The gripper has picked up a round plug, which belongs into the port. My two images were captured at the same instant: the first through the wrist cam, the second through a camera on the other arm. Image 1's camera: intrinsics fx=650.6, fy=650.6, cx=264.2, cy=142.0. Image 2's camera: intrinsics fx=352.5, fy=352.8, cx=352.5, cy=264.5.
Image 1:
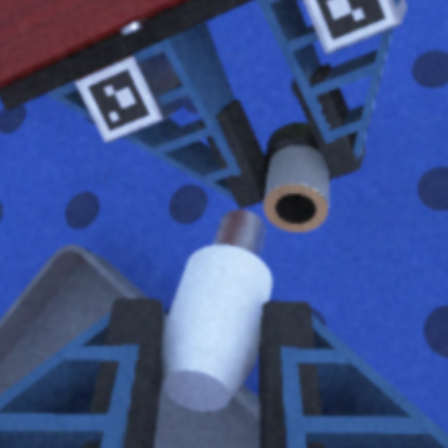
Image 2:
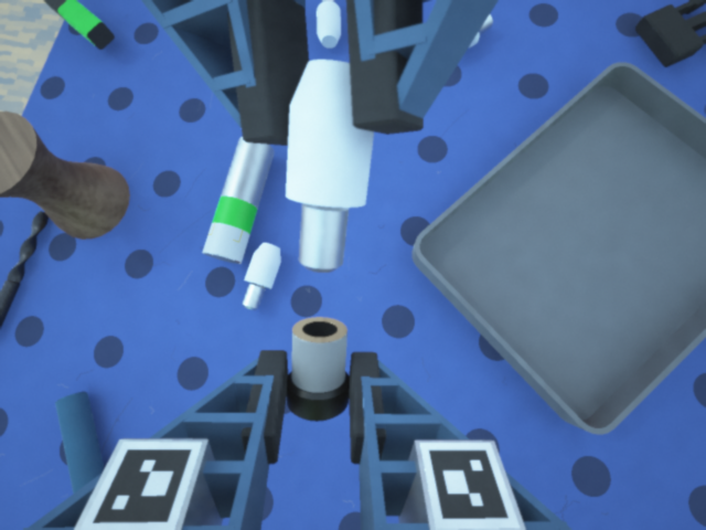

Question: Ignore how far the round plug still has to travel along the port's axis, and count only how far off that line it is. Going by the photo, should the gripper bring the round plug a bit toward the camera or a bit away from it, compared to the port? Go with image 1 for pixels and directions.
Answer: A bit away from the camera, 16.1 mm.
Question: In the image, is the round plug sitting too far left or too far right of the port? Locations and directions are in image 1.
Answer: Left
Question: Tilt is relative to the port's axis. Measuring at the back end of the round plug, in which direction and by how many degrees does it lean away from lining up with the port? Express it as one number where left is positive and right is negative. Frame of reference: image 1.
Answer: +4°
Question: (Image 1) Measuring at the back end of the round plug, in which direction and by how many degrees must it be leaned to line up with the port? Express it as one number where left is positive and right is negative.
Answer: -4°
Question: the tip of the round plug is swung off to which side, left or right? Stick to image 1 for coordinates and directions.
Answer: right
